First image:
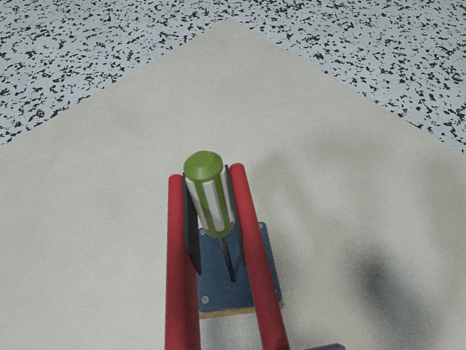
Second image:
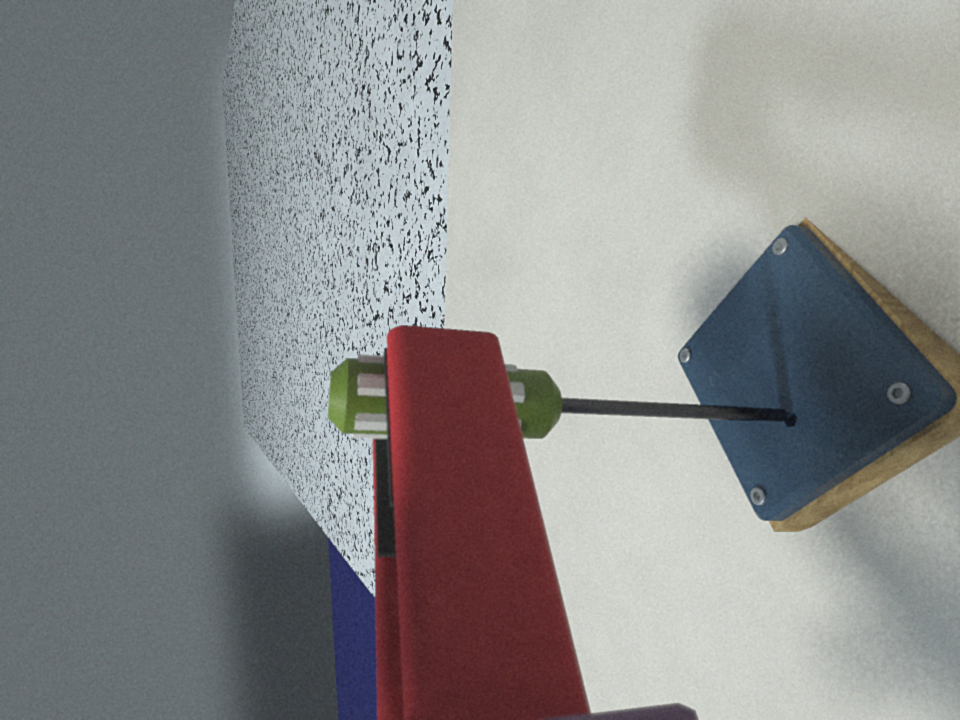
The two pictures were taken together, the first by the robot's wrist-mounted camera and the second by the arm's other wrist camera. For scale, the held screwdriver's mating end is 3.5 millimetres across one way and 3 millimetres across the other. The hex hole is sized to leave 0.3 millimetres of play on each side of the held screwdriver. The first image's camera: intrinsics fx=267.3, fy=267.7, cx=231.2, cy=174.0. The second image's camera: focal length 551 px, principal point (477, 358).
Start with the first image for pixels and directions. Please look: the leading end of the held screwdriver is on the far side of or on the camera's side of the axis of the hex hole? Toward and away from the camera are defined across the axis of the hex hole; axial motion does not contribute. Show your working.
The first image: tip at (232, 276), hex hole at (233, 279)
The second image: tip at (782, 415), hex hole at (790, 419)
Let g be the gap along the axis, d the offset away from the first image's camera, and s the offset to the right in the first image
s ≈ -0.3 mm
In the first image it looks 1.6 mm out along the axis: 0.37 g + 0.93 d = 1.6
In the second image it looks 1.6 mm out along the axis: 0.65 g + 0.47 d - 0.59 s = 1.6
Solving: g = 1.3 mm, d = 1.2 mm
Answer: Far side
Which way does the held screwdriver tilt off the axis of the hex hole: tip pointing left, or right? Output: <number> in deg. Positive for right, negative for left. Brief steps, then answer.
Tip at (232, 276)
50 mm back along its center line: (222, 239)
If it were straight, that would be at (230, 239)
The difference has a component of 7.4 px left
At about 1.88 px/mm, that's 7.4 / 1.88 = 3.9 mm
Its tail end leans asin(3.9 / 50) = 4° that way, so its tip points right
Answer: 4
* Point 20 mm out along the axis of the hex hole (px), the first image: (232, 266)
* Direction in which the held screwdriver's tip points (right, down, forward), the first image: [0.11, 0.67, 0.73]
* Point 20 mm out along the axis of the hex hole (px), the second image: (727, 412)
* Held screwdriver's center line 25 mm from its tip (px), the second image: (697, 411)
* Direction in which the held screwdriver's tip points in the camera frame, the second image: [0.96, 0.06, 0.27]
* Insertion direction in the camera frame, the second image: [0.94, 0.11, 0.33]
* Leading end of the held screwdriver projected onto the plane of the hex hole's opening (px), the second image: (787, 415)
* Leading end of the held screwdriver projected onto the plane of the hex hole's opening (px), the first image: (232, 277)
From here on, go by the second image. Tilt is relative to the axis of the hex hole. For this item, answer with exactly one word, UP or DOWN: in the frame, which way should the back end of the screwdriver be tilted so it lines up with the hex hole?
UP
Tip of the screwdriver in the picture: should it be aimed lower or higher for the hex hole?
lower
